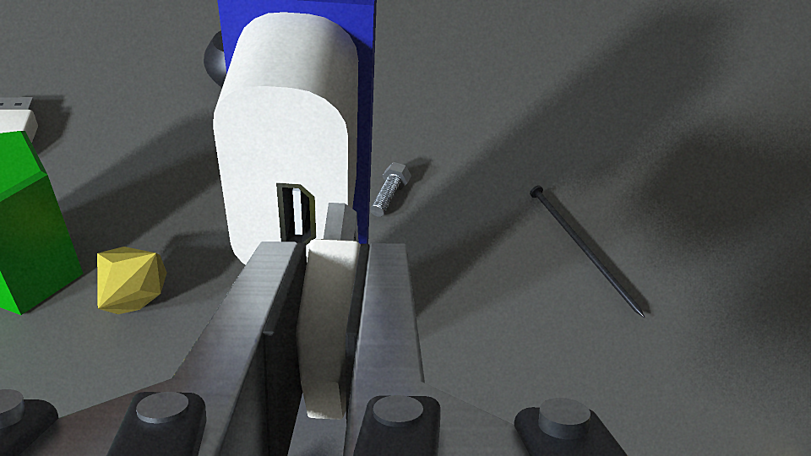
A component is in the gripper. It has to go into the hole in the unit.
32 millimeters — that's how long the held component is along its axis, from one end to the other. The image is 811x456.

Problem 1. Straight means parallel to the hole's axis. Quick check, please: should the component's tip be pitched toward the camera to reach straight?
No

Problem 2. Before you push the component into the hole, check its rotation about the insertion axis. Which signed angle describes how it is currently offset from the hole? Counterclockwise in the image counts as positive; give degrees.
+2.3°

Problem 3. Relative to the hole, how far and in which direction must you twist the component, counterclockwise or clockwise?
Twist it 2.3° clockwise.

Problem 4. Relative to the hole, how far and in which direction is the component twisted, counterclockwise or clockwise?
It's twisted 2.3° counterclockwise.

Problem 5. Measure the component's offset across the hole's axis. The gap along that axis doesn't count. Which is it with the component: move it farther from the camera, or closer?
Move it farther from the camera, 7.2 mm.

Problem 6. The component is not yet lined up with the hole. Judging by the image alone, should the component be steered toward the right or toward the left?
Toward the left

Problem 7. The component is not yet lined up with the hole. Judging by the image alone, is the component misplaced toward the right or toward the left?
Toward the right

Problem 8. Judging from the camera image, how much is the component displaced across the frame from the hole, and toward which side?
8.5 mm toward the right
